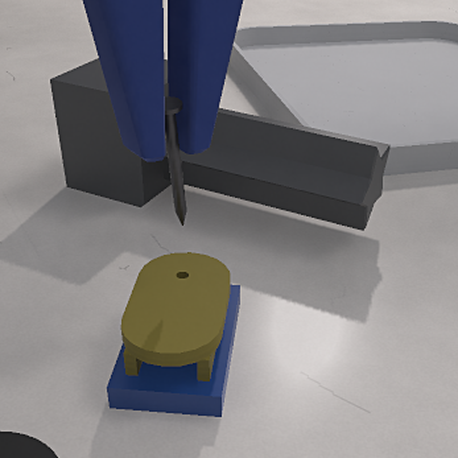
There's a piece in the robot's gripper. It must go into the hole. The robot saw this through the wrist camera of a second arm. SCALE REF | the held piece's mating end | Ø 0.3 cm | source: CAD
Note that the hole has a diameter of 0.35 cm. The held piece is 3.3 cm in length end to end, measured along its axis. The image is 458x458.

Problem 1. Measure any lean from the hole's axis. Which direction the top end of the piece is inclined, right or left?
It is inclined to the left.
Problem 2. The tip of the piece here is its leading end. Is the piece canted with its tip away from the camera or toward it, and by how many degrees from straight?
Tip away from the camera, 6°
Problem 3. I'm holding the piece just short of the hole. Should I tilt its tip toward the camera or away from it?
Toward the camera.
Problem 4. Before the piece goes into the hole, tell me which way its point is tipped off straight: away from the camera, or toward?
Away
